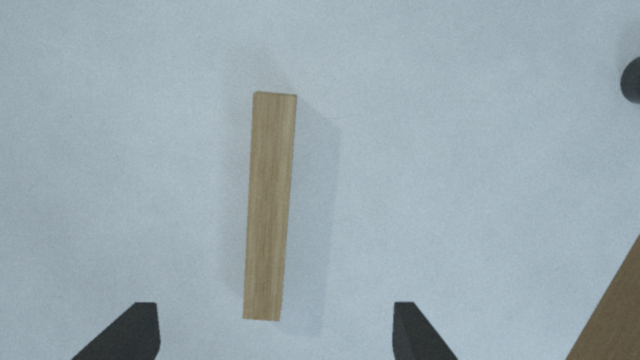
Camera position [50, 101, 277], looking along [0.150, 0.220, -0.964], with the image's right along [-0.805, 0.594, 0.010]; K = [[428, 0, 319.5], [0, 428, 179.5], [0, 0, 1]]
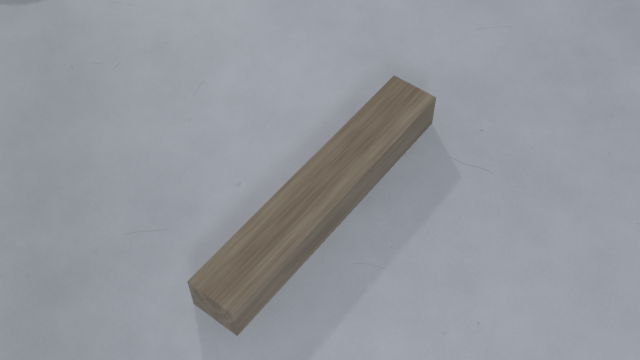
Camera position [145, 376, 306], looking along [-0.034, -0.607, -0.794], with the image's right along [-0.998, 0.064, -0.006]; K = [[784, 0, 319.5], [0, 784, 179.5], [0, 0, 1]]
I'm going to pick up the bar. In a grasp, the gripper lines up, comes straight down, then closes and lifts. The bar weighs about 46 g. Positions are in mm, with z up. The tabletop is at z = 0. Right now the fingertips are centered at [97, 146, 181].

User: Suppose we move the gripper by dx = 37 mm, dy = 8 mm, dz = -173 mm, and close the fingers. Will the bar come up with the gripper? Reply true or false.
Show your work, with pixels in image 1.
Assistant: Open fingertips: [217, 206] and [307, 206]
Their height above the table: 7 mm
Way in: clear.
The fingers overlap it by 12 mm from their tips.
Width at the pads: 26 mm
Once gripped, the pads press on it head-on.
Weight: about 46 g
Center of mass: [268, 210], 2 mm horizontally from the middle of where it's gripped
The pads can hold that.
Answer: true

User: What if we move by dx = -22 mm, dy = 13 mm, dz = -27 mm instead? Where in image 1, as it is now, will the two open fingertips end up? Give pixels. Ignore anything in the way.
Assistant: [268, 263] and [457, 263]

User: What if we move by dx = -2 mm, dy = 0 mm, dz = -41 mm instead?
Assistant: [205, 250] and [378, 250]

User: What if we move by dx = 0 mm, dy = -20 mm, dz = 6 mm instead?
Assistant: [92, 279] and [350, 279]

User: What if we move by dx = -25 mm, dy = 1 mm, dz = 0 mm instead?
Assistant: [239, 272] and [480, 272]

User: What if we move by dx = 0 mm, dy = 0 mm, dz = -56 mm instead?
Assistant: [210, 237] and [367, 237]

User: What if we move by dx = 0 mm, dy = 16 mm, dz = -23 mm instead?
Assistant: [218, 316] and [408, 316]

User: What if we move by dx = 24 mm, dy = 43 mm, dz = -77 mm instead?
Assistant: [242, 316] and [372, 316]
